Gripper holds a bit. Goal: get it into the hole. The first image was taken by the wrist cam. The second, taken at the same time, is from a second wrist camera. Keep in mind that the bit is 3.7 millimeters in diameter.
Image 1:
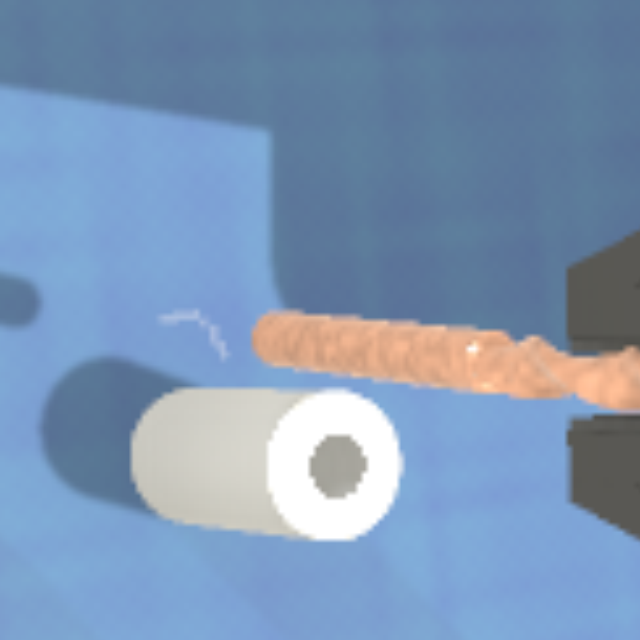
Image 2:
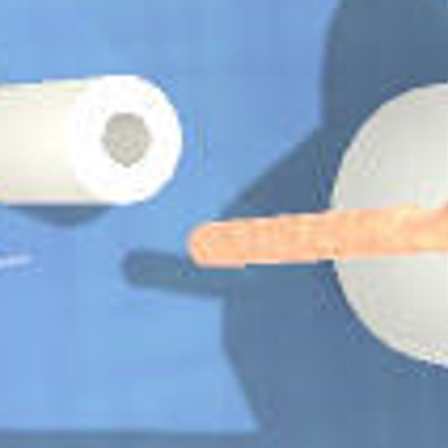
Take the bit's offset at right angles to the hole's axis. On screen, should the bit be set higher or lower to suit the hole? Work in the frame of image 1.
lower

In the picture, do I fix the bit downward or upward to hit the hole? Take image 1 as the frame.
Fix it downward in the picture.

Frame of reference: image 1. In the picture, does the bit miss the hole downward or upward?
It misses upward in the picture.

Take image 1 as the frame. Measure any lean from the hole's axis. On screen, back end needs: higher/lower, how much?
Higher, 3°

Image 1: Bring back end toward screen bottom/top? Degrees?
Toward screen top, 3°

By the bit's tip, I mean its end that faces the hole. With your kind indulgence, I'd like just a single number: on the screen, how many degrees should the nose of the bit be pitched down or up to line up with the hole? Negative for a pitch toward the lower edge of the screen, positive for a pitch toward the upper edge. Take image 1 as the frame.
-3°

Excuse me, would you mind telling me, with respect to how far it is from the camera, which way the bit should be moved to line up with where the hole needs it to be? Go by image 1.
Farther from the camera
